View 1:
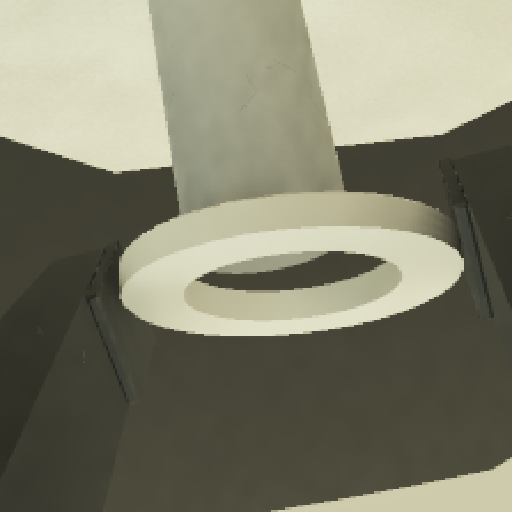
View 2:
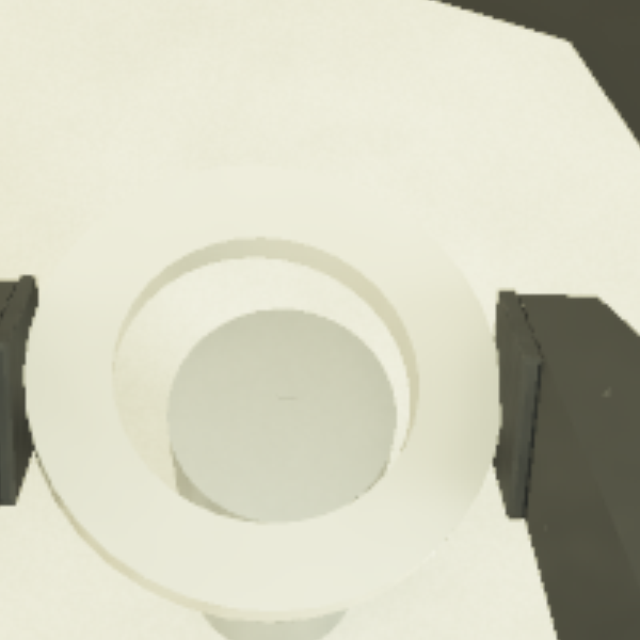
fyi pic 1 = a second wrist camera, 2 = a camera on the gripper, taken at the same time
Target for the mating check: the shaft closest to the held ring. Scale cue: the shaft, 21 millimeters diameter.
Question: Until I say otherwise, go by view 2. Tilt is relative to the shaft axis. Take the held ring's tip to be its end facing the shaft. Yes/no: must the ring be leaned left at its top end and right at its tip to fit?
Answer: yes
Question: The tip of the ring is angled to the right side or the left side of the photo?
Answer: It is angled to the left side.
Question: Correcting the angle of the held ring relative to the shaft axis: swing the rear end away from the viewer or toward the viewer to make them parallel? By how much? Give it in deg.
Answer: 0°
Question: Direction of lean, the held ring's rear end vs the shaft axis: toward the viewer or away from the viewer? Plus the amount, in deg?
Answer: 0°
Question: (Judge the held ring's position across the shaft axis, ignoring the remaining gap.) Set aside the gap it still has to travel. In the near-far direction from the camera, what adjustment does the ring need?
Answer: Move it nearer the camera.
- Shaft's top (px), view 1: (270, 242)
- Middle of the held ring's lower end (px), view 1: (289, 257)
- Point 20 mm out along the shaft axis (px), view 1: (301, 395)
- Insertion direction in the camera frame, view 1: [-0.20, -0.89, 0.42]
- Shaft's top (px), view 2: (281, 413)
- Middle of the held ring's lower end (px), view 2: (262, 392)
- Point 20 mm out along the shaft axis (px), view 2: (286, 323)
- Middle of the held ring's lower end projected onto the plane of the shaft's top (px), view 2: (261, 401)
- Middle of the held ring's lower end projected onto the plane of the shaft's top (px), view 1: (286, 241)
